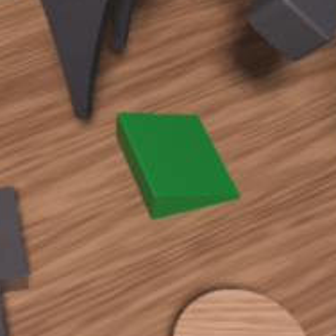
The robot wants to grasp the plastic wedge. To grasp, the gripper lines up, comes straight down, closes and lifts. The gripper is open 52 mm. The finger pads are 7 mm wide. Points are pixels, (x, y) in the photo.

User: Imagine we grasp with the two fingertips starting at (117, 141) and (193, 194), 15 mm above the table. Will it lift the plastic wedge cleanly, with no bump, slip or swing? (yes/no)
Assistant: no
